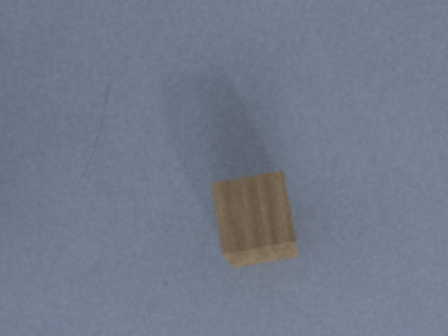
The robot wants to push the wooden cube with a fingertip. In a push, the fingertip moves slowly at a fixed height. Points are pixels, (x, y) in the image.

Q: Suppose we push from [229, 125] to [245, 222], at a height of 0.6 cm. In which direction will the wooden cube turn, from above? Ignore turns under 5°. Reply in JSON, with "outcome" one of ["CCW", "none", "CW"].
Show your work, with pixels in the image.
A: In the image, it goes mostly down.
The center of mass is at [257, 221]. Projected to the push's height, it's at [259, 227].
The push's line passes left of the center of mass.
Pushing down, left of the center of mass, turns it counterclockwise.
Answer: {"outcome": "CCW"}
